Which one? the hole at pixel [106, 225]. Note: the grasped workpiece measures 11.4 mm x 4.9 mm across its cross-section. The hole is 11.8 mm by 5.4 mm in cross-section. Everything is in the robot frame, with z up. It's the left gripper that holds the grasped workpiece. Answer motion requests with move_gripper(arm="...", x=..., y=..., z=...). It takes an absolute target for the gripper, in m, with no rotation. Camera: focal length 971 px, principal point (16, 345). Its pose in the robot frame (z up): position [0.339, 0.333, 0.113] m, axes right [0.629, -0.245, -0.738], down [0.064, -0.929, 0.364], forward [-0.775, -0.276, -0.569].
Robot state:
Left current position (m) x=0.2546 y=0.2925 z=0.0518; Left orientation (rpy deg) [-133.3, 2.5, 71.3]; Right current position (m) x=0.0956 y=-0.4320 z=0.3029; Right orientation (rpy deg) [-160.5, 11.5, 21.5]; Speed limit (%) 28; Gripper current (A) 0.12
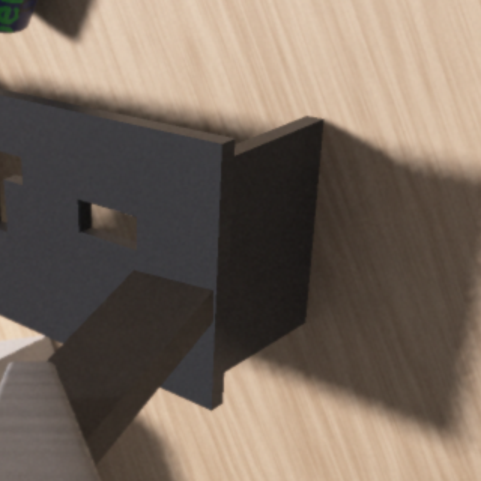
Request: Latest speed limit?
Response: 28%
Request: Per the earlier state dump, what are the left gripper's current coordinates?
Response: x=0.2546 y=0.2925 z=0.0518
